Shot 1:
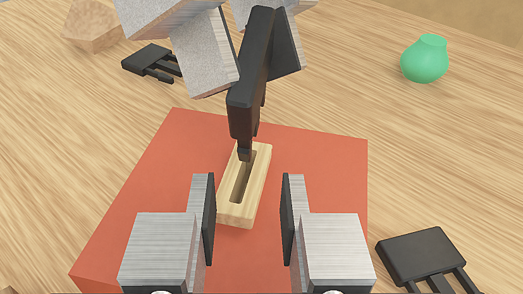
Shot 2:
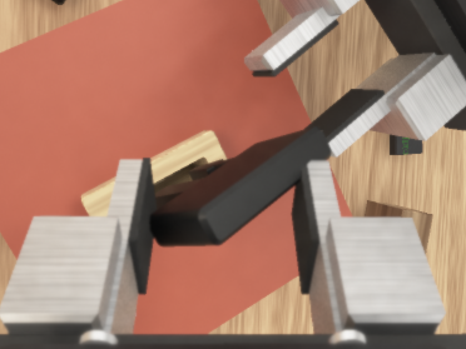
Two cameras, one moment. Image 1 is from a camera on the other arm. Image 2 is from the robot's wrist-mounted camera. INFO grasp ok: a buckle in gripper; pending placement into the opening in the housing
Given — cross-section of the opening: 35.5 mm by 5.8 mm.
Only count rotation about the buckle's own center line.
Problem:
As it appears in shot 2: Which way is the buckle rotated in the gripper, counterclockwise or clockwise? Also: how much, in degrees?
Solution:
Counterclockwise, 34°

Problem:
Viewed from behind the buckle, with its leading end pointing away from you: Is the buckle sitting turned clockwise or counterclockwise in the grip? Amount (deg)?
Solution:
Counterclockwise, 34°

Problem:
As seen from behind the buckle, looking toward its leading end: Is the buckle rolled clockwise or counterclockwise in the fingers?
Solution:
Counterclockwise

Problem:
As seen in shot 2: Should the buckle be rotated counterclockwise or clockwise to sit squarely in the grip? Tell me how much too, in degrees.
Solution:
Clockwise, 34°
